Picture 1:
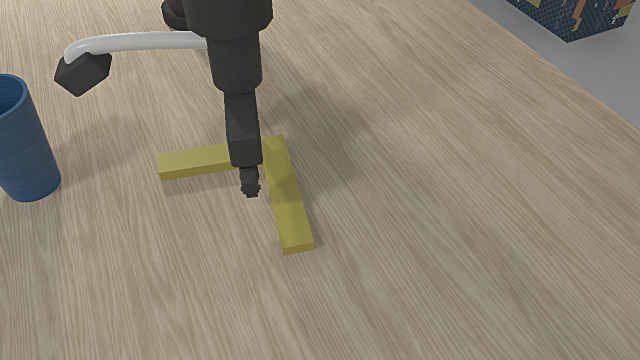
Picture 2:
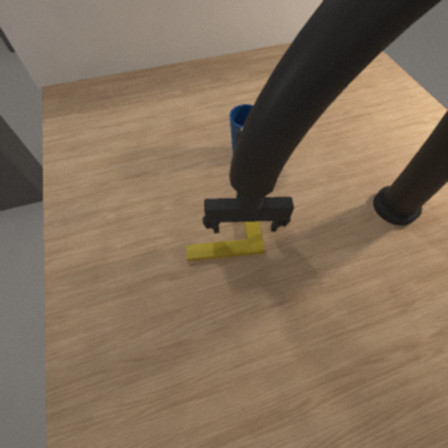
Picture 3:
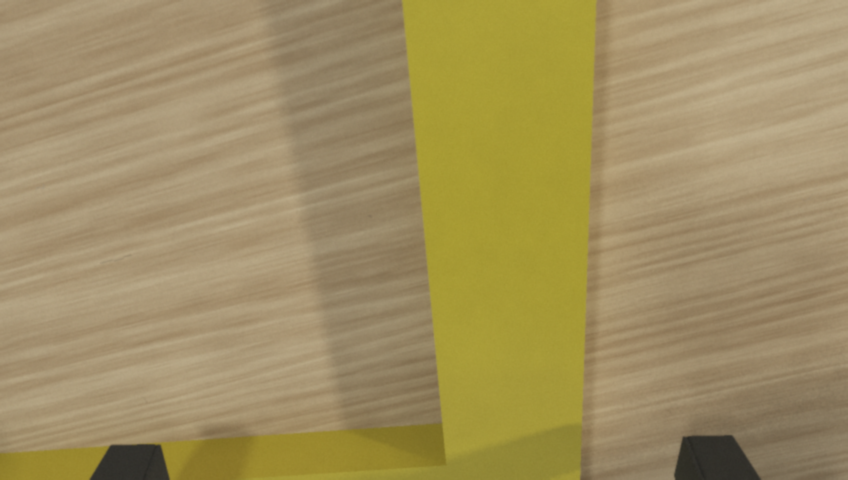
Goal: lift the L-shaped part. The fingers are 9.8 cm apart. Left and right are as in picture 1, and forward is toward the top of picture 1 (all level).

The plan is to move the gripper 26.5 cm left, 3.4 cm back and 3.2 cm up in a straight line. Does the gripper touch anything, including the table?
Yes.
